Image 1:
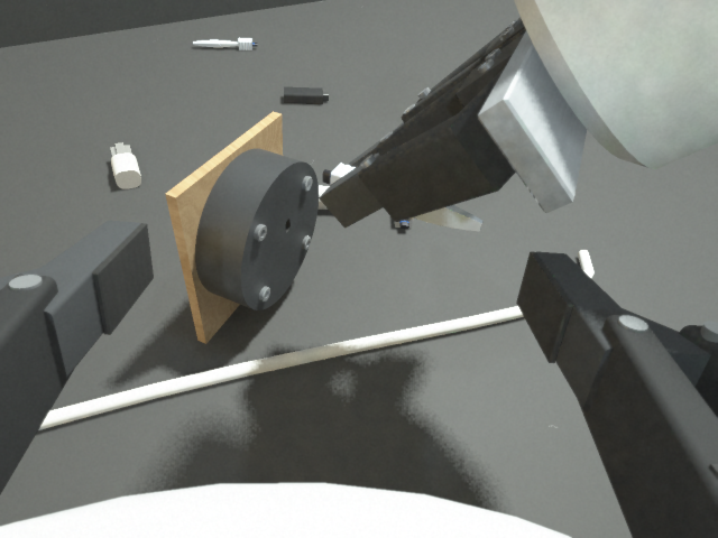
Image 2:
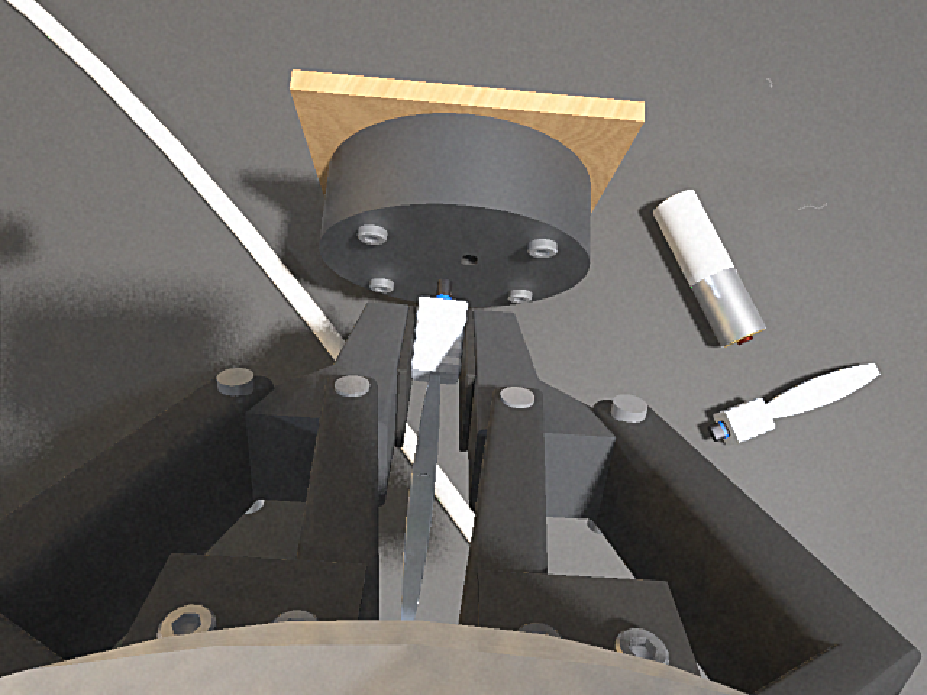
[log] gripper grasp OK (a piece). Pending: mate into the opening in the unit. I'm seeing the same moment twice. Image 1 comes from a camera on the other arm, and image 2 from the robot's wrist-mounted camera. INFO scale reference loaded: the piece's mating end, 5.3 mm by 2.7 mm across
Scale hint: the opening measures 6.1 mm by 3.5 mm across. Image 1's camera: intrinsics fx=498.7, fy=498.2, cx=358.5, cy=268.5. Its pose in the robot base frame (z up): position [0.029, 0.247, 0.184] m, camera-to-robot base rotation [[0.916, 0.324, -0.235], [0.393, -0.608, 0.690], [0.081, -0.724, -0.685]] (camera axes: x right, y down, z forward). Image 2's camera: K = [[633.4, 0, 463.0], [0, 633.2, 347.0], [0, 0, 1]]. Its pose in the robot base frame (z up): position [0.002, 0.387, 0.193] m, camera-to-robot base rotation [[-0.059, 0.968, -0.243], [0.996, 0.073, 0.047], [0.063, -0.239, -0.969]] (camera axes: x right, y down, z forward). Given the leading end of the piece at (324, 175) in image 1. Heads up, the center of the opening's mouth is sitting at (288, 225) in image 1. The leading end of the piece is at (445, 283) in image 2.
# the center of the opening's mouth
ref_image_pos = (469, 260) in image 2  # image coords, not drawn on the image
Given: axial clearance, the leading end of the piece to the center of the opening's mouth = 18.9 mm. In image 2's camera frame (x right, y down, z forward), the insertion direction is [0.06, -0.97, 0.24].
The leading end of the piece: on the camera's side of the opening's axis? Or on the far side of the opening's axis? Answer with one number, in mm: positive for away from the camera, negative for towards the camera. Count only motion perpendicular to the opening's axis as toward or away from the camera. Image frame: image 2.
-34.8

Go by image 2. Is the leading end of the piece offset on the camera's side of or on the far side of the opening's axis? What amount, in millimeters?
34.8 mm to the camera's side

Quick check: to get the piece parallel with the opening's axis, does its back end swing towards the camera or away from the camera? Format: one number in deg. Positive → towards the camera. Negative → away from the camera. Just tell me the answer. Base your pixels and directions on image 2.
-1

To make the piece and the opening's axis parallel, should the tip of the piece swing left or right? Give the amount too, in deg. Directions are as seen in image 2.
2° left

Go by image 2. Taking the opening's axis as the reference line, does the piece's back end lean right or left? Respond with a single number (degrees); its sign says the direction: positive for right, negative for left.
-2

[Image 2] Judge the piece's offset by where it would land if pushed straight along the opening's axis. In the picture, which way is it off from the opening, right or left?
left
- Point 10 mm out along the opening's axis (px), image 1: (308, 232)
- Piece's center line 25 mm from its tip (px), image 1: (386, 195)
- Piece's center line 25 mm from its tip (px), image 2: (430, 418)
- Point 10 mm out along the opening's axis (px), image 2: (466, 299)
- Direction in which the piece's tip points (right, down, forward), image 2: [0.10, -0.96, 0.26]
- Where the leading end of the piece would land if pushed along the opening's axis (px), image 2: (451, 190)
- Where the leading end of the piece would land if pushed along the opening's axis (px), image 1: (278, 161)

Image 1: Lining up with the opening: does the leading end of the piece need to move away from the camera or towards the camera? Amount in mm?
26.5 mm away

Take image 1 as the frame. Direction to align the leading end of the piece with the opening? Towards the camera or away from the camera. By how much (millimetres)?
26.5 mm away

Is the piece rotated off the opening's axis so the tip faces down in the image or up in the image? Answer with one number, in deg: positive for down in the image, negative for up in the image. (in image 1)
-1

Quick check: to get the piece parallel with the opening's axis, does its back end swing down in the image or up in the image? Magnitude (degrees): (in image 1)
1° up
